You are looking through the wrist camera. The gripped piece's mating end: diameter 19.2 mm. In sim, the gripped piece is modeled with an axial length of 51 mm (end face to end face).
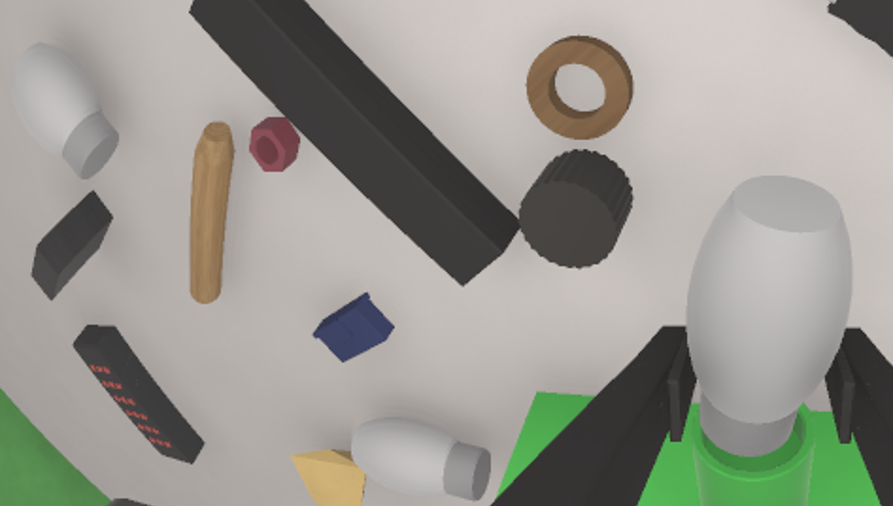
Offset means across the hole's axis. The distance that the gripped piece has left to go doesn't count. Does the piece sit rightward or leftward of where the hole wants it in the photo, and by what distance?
Leftward, 1.4 mm

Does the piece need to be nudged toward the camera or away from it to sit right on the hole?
Toward it

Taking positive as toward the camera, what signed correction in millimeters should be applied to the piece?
+1.0 mm

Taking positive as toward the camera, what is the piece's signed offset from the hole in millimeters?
-1.0 mm

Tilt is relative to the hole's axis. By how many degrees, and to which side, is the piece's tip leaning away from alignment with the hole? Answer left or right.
8 degrees, left
